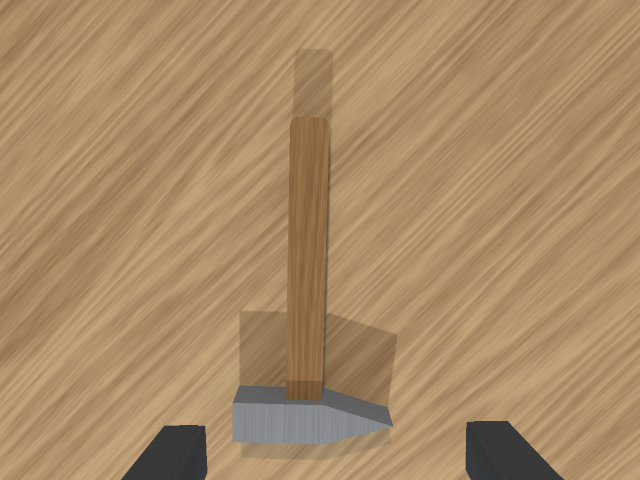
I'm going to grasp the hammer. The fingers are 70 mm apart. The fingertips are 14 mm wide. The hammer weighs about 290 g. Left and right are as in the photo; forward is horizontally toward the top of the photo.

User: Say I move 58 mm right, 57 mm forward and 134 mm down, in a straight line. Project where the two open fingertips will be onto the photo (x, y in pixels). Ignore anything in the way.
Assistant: [372, 209] and [504, 207]

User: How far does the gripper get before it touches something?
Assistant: All the way
